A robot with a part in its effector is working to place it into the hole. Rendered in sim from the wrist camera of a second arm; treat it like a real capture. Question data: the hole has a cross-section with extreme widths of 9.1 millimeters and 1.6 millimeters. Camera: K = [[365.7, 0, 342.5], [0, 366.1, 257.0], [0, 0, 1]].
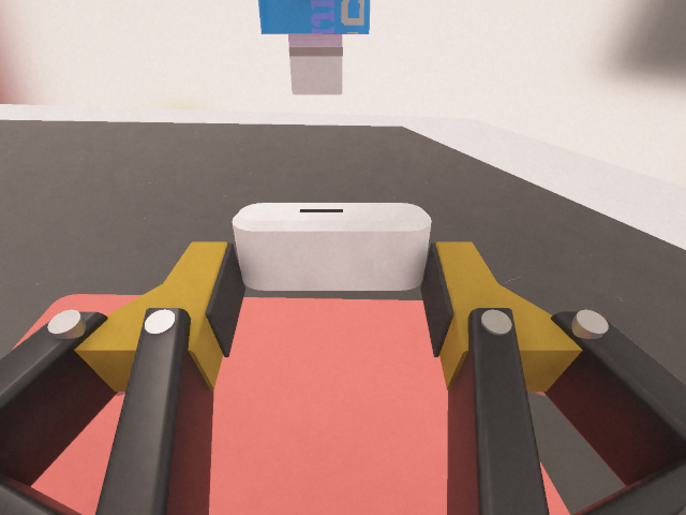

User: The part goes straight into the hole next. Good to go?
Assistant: Yes. It's lined up and straight, so guide it straight in.
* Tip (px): (317, 94)
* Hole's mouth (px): (321, 210)
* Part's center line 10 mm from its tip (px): (315, 28)
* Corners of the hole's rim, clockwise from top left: (300, 209), (343, 209), (343, 212), (299, 212)
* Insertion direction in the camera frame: [0.00, 0.85, 0.52]
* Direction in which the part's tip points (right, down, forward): [0.00, 0.85, 0.52]
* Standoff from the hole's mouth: 22 mm
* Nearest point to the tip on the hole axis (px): (317, 94)
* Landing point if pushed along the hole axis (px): (321, 210)
